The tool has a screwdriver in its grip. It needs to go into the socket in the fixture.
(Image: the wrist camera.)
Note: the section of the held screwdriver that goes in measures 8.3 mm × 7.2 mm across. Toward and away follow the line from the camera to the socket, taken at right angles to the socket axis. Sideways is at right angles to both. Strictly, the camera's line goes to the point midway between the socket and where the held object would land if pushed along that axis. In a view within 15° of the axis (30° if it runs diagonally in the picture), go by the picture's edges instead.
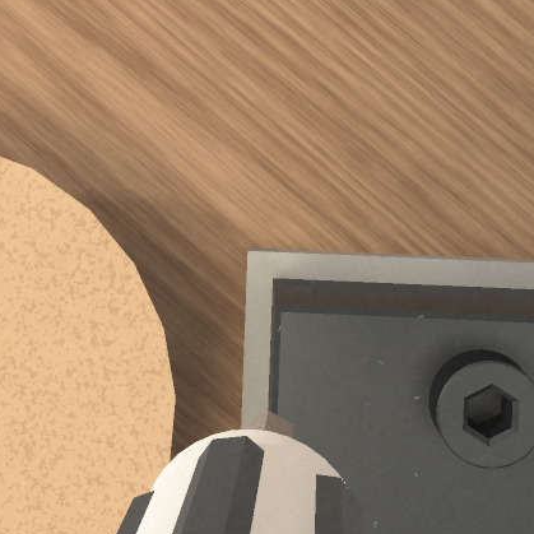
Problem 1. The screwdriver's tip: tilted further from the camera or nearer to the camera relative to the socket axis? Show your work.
Tip at (268, 438)
30 mm back along its center line: (255, 515)
If it were straight, that would be at (271, 516)
The difference has a component of 6.8 px nearer to the camera
At about 8.58 px/mm, that's 6.8 / 8.58 = 0.8 mm
Its back end leans asin(0.8 / 30) = 2° that way, so its tip points further from the camera
Answer: Further

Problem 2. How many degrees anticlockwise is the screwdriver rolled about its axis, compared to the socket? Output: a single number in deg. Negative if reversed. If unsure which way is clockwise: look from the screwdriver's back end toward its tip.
2

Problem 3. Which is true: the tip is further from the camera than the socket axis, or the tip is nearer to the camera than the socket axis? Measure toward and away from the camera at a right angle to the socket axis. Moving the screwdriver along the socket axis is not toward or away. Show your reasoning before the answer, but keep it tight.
Tip at (268, 438), socket at (491, 415)
Gap along the axis ≈ 40.4 mm
Pushed straight in, it lands at (265, 369)
Its miss has a component of 126.6 px nearer to the camera
Scale that way ≈ 5.63 px/mm
Offset = 126.6 / 5.63 = 22.5 mm
Answer: Nearer

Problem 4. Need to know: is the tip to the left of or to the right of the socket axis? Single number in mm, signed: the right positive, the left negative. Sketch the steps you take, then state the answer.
Tip at (268, 438), socket at (491, 415)
Gap along the axis ≈ 40.4 mm
Pushed straight in, it lands at (265, 369)
Its miss has a component of 191.0 px to the left
Scale that way ≈ 5.61 px/mm
Offset = 191.0 / 5.61 = 34.0 mm
Answer: -34.0

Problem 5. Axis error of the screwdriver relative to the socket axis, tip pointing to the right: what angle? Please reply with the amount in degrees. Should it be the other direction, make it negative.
3

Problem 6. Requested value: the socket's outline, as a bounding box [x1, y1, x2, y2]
[468, 391, 513, 439]

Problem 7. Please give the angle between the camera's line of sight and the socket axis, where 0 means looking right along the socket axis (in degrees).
19 deg

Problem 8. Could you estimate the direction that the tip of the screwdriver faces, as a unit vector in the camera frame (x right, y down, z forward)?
[0.10, 0.00, 1.00]
